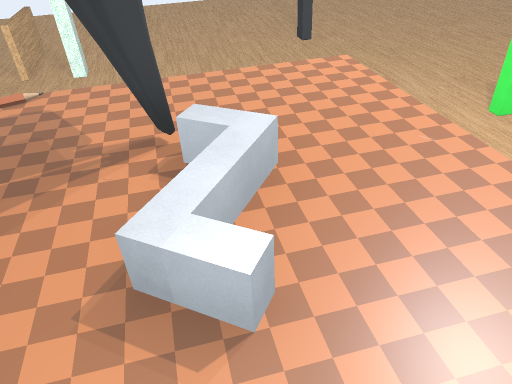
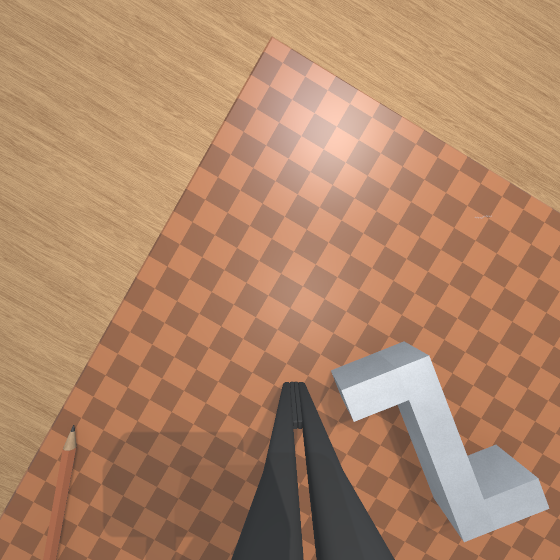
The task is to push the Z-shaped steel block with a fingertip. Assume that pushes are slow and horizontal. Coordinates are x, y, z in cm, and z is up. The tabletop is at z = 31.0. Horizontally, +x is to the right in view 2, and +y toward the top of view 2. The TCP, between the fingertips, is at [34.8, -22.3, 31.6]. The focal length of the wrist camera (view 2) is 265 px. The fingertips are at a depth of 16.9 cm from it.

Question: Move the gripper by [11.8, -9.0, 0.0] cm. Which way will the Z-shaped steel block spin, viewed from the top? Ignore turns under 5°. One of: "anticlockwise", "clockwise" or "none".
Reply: anticlockwise

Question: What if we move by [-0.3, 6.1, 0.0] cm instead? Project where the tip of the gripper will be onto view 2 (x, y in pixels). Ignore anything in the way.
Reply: [289, 289]

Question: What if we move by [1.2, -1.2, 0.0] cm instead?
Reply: [312, 402]
